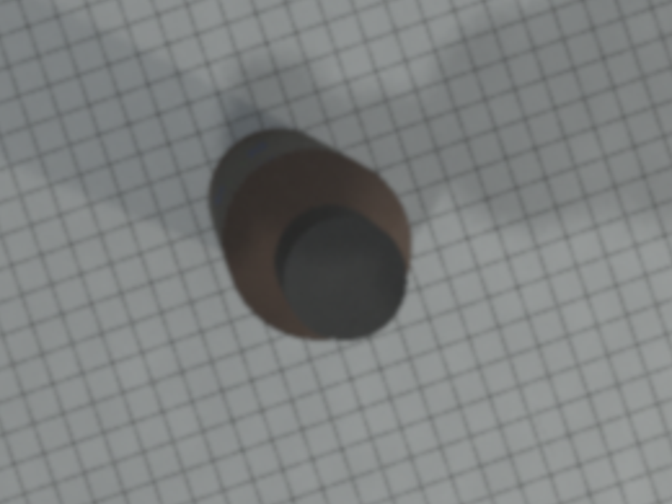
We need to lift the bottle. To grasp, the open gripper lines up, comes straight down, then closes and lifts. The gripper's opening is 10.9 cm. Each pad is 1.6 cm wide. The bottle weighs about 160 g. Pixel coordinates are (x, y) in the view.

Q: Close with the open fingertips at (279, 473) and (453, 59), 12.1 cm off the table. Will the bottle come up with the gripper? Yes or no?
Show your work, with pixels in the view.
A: Way in: clear.
The fingers overlap it by 2.1 cm from their tips.
Width at the pads: 2.7 cm
Once gripped, the pads press on it head-on.
Weight: about 160 g
Center of mass: (300, 224), 0.8 cm horizontally from the middle of where it's gripped
The pads can hold that.
Answer: Yes
